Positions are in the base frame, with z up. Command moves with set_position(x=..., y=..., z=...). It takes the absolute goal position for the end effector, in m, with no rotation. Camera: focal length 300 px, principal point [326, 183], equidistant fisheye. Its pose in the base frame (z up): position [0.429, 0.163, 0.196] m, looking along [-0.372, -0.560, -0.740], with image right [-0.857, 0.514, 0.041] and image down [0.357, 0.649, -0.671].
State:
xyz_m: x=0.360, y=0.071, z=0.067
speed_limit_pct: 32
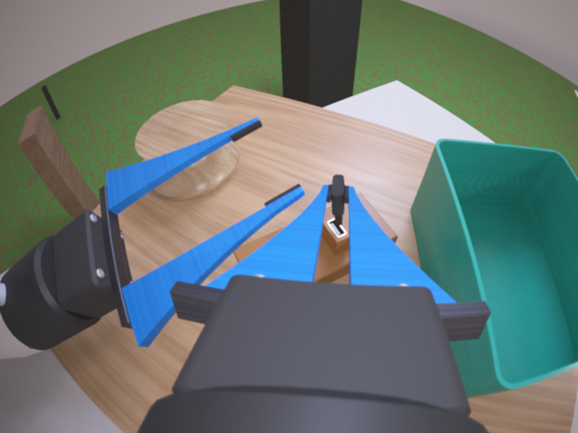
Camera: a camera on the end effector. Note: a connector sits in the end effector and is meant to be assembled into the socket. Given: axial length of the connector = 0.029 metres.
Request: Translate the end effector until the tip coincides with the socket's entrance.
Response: set_position(x=0.361, y=0.071, z=0.057)
